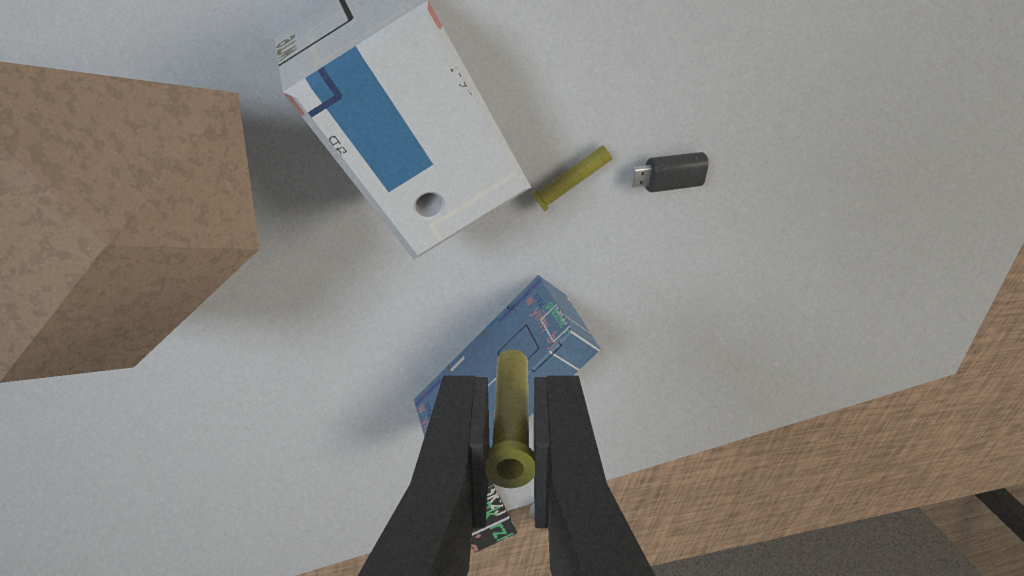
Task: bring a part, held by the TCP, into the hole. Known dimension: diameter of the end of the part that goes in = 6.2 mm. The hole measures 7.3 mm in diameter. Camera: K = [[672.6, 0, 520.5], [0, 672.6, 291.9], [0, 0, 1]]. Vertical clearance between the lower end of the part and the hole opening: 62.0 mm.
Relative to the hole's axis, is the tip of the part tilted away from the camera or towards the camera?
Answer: Away

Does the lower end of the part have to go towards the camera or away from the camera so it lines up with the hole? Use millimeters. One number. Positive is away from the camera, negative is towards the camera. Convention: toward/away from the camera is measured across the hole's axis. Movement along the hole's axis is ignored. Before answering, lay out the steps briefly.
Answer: Tip at (512, 362), hole at (429, 206)
Gap along the axis ≈ 62.0 mm
Pushed straight in, it lands at (440, 212)
Its miss has a component of 10.2 px away from the camera
Scale that way ≈ 3.23 px/mm
Offset = 10.2 / 3.23 = 3.2 mm
Final answer: -3.2

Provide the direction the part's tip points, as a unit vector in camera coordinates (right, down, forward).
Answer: [0.00, -0.48, 0.88]

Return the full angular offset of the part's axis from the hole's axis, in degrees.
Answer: 21°

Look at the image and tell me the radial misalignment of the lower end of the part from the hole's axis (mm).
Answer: 3.8 mm
